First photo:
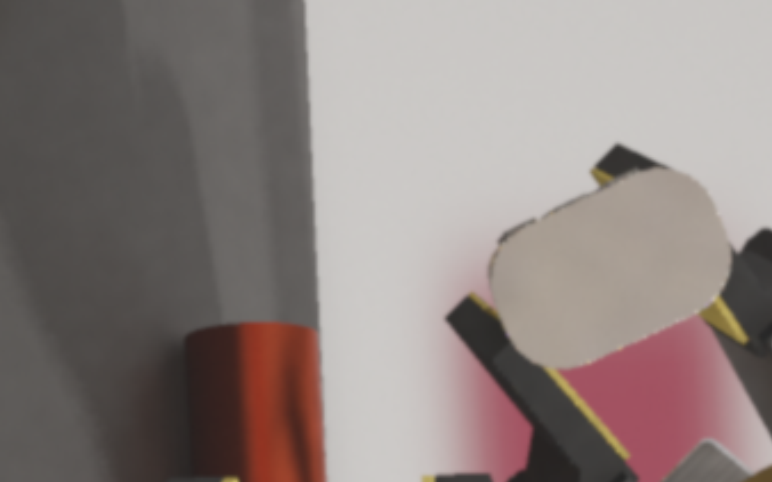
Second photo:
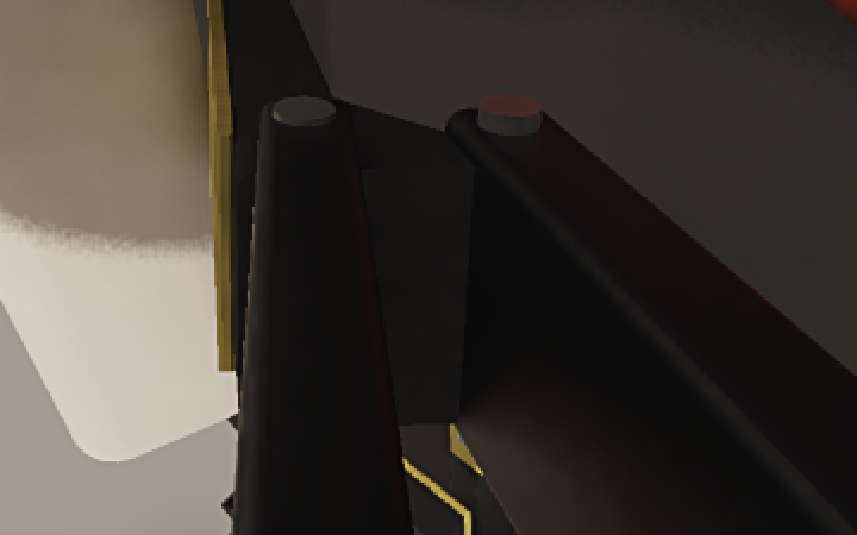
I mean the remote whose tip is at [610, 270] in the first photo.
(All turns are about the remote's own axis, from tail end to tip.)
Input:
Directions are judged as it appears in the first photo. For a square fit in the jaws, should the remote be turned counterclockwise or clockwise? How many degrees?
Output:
counterclockwise, 20°
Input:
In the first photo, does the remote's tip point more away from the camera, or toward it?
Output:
toward
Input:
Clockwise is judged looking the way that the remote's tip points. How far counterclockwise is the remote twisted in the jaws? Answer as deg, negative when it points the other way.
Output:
20
